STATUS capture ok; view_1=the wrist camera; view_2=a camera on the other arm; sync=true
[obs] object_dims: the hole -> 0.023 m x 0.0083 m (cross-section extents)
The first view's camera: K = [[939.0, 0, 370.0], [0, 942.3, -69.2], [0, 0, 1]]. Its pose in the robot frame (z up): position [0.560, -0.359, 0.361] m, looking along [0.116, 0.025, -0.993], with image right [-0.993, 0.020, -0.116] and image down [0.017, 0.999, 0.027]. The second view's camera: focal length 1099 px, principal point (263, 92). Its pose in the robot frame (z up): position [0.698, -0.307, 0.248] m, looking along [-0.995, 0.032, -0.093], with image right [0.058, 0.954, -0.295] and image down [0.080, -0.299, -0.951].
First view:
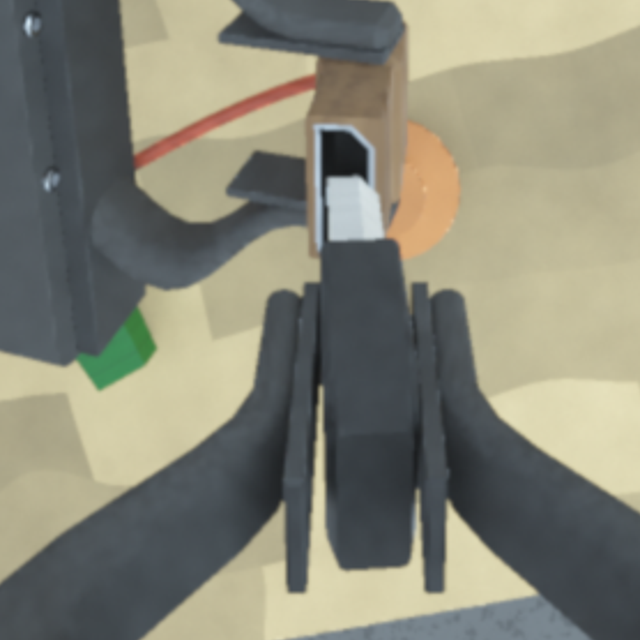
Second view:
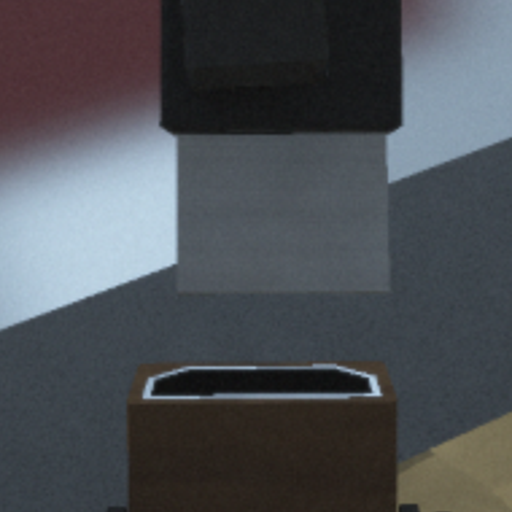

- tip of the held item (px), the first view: (353, 238)
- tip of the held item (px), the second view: (281, 291)
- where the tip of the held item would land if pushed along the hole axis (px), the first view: (360, 203)
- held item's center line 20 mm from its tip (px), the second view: (280, 107)
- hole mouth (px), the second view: (261, 381)

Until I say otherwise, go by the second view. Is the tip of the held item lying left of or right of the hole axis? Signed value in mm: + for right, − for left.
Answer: 2.2

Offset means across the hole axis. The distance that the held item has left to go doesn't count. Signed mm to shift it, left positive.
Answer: 2.2 mm
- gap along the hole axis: 9.2 mm
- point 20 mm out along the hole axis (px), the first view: (327, 270)

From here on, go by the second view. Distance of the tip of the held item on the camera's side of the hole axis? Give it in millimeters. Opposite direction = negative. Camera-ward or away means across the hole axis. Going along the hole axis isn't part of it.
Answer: -2.5
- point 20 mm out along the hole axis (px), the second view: (260, 196)
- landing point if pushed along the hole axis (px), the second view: (282, 373)

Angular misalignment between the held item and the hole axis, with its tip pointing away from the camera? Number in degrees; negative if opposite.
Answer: -9.9

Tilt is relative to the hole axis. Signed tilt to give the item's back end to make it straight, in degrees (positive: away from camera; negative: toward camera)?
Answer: -9.9°
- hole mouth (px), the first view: (345, 191)
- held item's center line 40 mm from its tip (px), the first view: (370, 453)
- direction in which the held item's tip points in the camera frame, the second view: [0.01, 1.00, -0.09]

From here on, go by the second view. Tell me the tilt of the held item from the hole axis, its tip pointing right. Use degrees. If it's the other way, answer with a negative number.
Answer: -0.1

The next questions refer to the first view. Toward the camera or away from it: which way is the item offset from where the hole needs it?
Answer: Away
